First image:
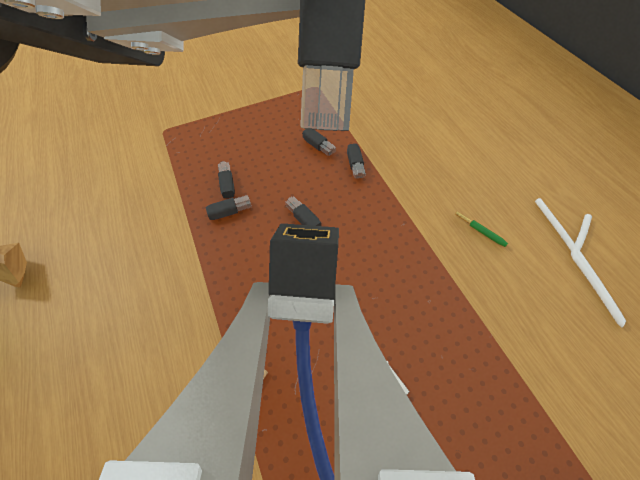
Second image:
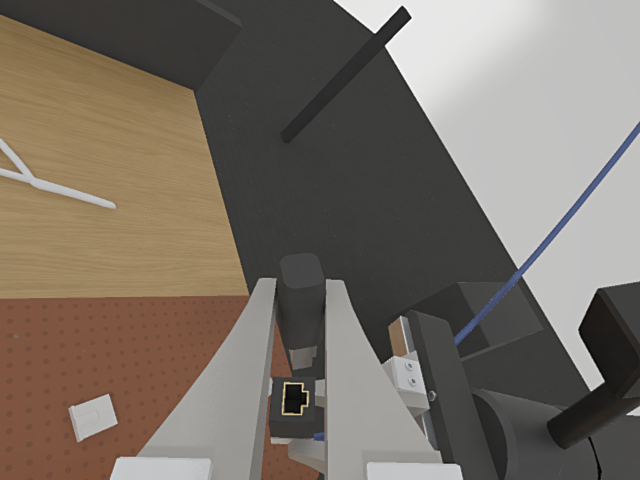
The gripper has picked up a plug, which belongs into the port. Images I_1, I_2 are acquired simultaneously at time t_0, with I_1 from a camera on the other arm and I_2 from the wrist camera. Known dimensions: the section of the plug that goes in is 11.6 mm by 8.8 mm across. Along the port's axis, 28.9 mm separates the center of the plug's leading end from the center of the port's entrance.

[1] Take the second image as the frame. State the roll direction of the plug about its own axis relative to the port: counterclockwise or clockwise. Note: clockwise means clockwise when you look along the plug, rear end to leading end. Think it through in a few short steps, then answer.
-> Across its leading end, its midline runs from (286, 355) to (311, 351)
Matched to the port, that would run from (286, 353) to (311, 353)
So it's rolled about 13° counterclockwise
=> Counterclockwise
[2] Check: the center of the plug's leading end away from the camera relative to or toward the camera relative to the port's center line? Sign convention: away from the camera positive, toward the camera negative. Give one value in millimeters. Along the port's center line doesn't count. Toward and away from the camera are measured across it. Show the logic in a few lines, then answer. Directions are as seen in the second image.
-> The second image: leading end at (299, 353), port at (292, 398)
The first image: leading end at (324, 129), port at (307, 232)
Let g be the gap along the axis, d the offset away from the second image's camera, and s the offset to the right in the second image
s ≈ 2.6 mm
In the second image it looks 14.5 mm out along the axis: 0.41 g + 0.91 d - 0.02 s = 14.5
In the first image it looks 27.0 mm out along the axis: 0.96 g - 0.28 s = 27.0
Solving: g = 28.9 mm, d = 3.0 mm
=> 3.0
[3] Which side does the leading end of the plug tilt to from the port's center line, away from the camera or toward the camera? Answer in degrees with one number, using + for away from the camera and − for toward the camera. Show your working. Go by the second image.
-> If it were straight, the plug would be seen about 30° from end-on
It's seen about 30° from end-on
Its rear end leans 30 - 30 = 0°
=> 0
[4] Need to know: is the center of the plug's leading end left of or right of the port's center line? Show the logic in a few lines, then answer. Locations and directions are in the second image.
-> Leading end at (299, 353), port at (292, 398)
Gap along the axis ≈ 28.9 mm
Pushed straight in, it lands at (299, 390)
Its miss has a component of 6.6 px right
Scale that way ≈ 2.51 px/mm
Offset = 6.6 / 2.51 = 2.6 mm
=> Right
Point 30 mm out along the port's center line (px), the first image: (312, 124)
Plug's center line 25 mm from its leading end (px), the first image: (330, 22)
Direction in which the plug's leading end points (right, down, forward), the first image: [-0.06, 0.96, 0.28]
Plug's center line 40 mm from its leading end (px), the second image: (301, 280)
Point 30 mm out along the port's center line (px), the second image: (291, 359)
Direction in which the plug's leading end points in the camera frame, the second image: [-0.05, 0.73, 0.68]
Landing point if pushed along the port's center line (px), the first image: (317, 235)
